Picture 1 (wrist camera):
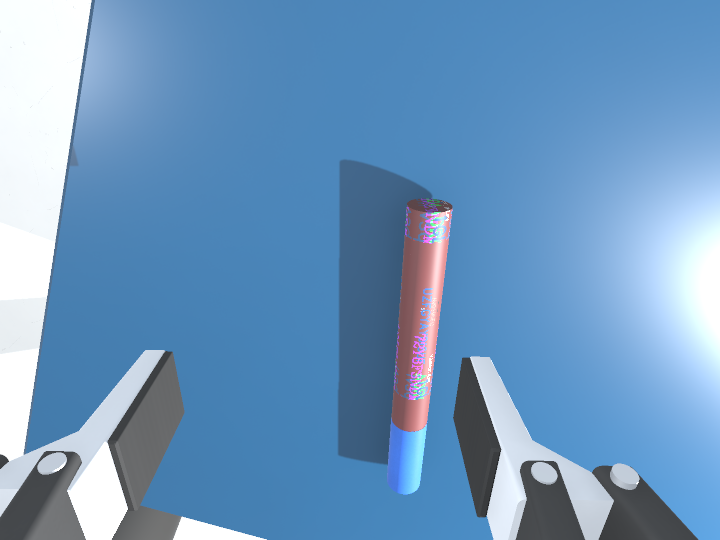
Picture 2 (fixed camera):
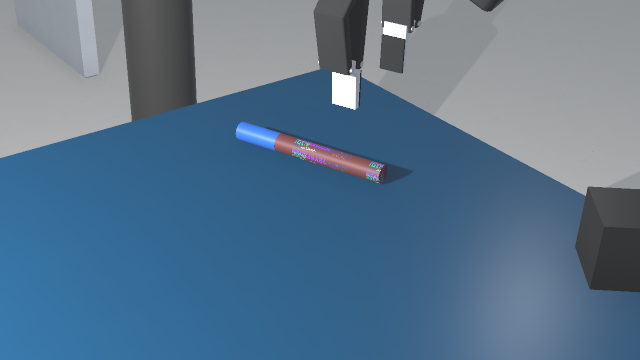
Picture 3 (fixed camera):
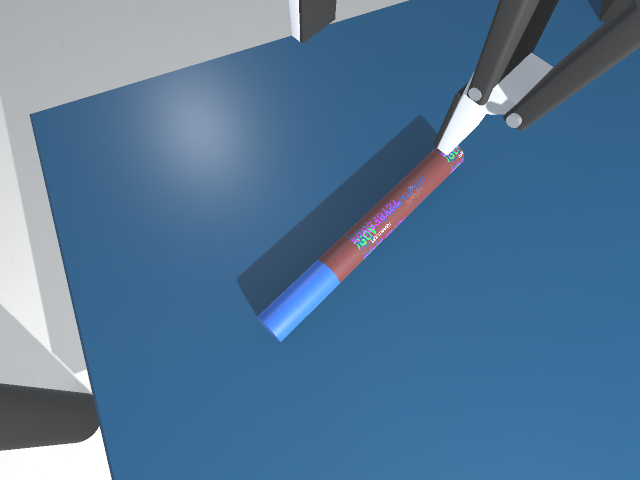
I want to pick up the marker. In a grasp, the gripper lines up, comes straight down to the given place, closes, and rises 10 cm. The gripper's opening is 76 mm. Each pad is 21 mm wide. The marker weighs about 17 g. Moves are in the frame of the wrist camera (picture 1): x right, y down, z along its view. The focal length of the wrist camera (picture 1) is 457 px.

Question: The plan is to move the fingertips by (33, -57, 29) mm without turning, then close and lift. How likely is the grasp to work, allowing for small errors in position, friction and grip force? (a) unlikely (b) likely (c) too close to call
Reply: c
